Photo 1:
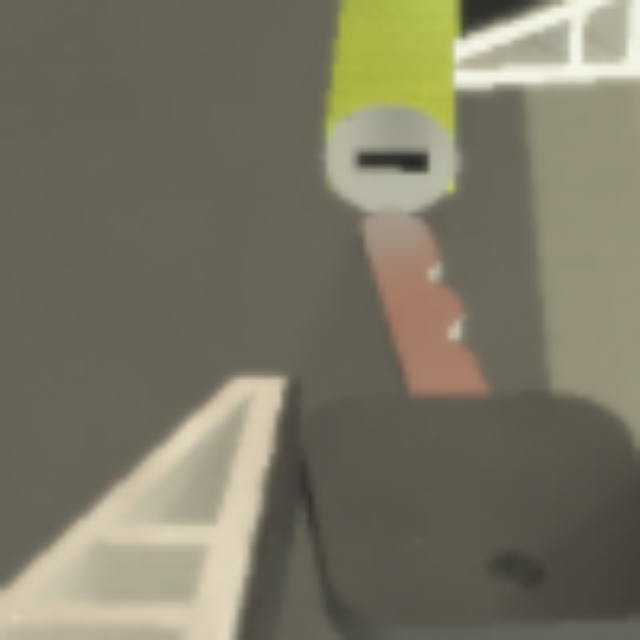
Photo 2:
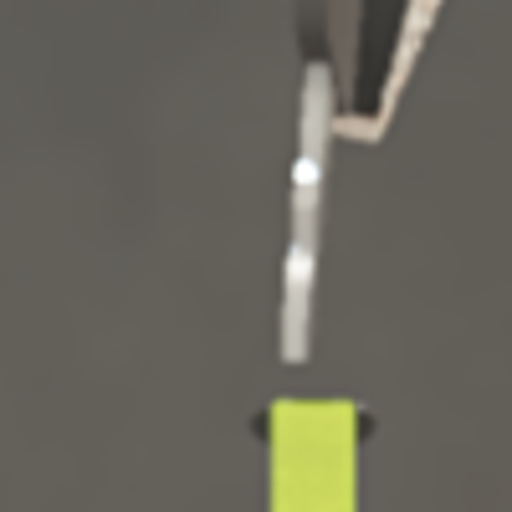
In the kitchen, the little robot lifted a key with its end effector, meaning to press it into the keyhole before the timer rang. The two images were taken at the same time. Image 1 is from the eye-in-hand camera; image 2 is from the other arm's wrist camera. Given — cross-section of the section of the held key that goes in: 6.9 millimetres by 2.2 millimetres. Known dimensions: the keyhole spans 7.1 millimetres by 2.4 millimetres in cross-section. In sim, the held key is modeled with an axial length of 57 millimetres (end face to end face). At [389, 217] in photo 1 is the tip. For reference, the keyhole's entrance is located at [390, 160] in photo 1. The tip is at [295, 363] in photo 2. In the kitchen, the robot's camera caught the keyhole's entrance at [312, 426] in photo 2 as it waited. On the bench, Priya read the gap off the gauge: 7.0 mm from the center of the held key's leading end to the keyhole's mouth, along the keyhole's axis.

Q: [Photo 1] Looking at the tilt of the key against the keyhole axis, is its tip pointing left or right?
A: Left

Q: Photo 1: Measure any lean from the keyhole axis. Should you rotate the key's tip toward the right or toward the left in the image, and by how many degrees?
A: Toward the right, 12°

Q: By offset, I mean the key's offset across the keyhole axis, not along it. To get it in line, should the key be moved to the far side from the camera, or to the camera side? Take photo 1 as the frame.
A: To the camera side, 1.8 mm.

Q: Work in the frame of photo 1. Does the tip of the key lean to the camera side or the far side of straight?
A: It leans to the far side, by 6°.

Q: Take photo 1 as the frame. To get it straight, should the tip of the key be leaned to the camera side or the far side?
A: Lean it 6° to the camera side.
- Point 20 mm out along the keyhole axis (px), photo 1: [382, 288]
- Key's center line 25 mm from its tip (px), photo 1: [440, 370]
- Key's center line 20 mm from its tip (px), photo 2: [312, 175]
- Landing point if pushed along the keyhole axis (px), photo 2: [295, 426]
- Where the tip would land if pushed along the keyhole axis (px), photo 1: [392, 175]

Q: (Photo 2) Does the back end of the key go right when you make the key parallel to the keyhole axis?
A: No

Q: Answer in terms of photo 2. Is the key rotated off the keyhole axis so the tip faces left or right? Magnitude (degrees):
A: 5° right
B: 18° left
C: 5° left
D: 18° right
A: C
